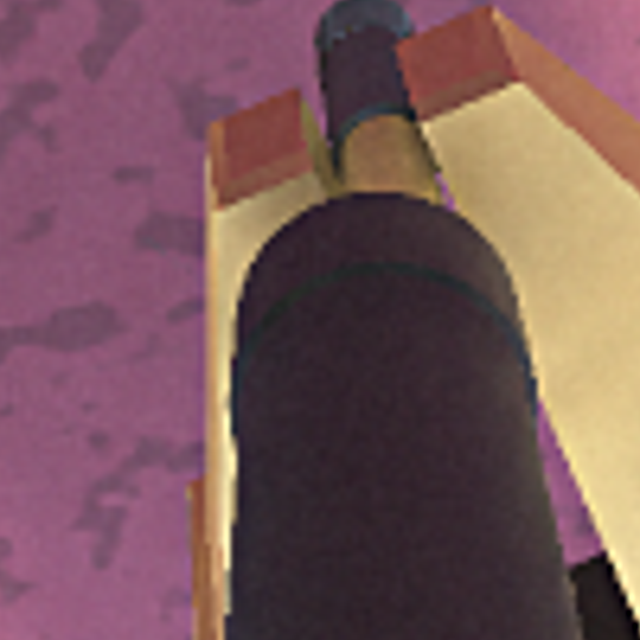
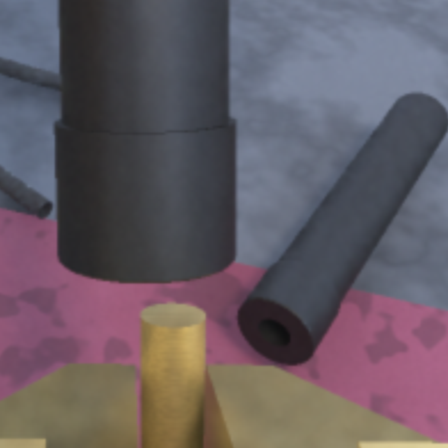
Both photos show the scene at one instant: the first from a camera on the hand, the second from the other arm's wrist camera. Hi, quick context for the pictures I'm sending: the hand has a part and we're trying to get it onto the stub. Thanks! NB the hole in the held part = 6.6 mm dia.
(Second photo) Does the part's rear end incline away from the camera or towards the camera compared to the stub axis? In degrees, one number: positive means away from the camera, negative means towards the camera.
2

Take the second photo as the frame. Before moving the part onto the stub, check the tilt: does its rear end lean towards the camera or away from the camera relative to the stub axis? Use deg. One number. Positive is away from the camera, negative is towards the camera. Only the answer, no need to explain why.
2

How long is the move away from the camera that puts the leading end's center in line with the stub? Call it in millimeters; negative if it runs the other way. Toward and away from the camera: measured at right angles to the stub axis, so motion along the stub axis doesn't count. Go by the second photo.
1.1
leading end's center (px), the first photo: (377, 324)
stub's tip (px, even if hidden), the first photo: (404, 256)
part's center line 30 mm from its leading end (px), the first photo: (395, 557)
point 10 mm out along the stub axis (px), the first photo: (416, 319)
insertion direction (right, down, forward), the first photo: [-0.01, -0.28, 0.96]
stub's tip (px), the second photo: (173, 315)
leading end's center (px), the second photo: (146, 257)
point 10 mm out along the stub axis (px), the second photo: (174, 210)
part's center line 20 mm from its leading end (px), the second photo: (144, 35)
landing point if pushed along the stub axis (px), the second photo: (146, 319)
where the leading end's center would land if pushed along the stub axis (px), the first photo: (372, 287)

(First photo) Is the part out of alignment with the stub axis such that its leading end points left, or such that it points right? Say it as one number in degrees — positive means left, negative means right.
-1

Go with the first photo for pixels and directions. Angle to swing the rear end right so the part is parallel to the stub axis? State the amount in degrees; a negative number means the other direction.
1
